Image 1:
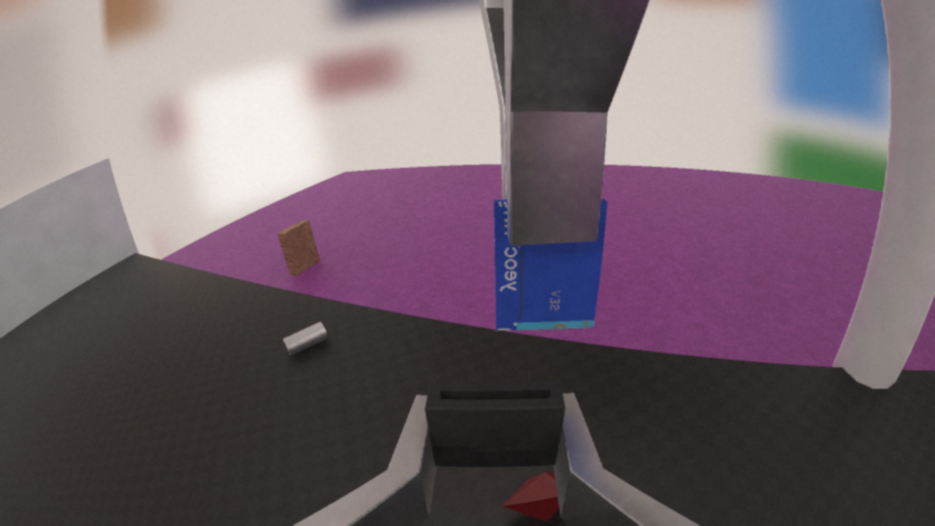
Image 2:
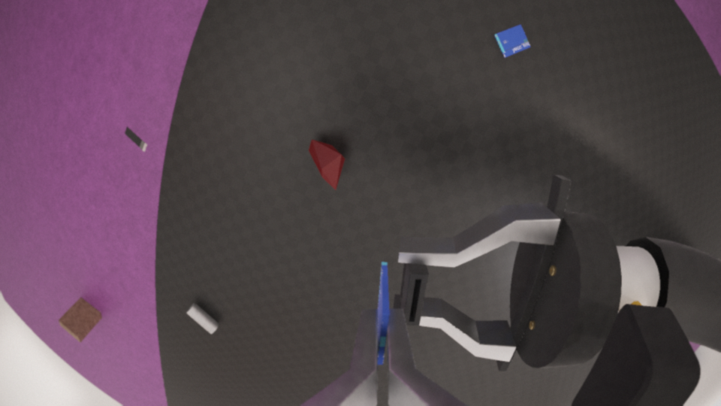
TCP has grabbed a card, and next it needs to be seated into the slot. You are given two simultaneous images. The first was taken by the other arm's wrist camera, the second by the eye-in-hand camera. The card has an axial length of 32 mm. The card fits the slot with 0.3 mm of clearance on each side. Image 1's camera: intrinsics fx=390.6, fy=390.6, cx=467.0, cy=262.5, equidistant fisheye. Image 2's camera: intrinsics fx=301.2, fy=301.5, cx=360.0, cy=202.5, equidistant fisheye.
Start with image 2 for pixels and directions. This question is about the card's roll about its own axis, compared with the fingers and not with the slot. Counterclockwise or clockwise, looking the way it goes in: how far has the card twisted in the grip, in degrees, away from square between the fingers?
clockwise, 5 degrees
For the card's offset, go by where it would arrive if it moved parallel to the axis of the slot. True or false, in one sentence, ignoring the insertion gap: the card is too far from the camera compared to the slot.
False, it is not too far from the camera.
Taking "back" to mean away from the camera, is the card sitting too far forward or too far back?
too far forward
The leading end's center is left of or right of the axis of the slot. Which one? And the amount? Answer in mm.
Left, 13 mm
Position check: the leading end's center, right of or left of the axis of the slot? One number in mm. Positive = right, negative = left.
-13
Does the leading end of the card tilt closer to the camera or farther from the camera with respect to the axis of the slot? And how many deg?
0 degrees
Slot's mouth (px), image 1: (495, 395)
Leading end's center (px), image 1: (544, 327)
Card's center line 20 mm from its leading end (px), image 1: (549, 252)
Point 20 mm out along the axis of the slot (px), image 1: (494, 321)
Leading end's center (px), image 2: (382, 286)
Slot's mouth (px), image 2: (415, 301)
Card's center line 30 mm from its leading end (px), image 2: (382, 337)
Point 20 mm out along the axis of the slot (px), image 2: (419, 331)
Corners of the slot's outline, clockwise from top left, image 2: (415, 279), (421, 279), (414, 321), (408, 321)
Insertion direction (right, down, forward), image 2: [0.05, -0.32, 0.95]
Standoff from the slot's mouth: 7 mm
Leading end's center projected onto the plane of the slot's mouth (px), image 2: (382, 277)
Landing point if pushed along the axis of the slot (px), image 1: (543, 349)
